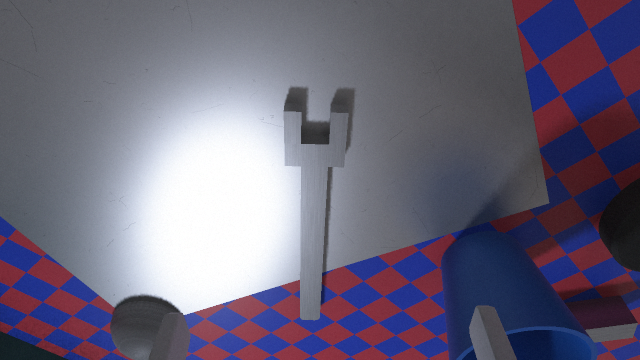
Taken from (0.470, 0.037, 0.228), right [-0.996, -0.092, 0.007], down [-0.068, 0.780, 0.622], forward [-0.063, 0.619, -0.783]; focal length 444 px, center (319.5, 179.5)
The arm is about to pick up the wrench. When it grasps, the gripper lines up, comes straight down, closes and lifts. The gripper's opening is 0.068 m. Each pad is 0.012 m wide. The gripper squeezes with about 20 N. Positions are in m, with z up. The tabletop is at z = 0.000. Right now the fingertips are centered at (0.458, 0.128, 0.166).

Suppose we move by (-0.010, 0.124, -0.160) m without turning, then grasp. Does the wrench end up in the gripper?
Yes

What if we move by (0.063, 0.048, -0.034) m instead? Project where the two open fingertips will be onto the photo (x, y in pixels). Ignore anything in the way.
(41, 308) and (231, 304)

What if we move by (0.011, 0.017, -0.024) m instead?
(174, 284) and (398, 279)

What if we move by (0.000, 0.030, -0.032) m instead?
(215, 293) and (417, 288)

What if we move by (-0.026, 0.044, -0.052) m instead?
(294, 275) and (466, 271)

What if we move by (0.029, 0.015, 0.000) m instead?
(78, 351) and (344, 346)

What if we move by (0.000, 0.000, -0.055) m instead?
(224, 180) and (427, 175)

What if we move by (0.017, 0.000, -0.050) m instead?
(169, 186) and (379, 180)
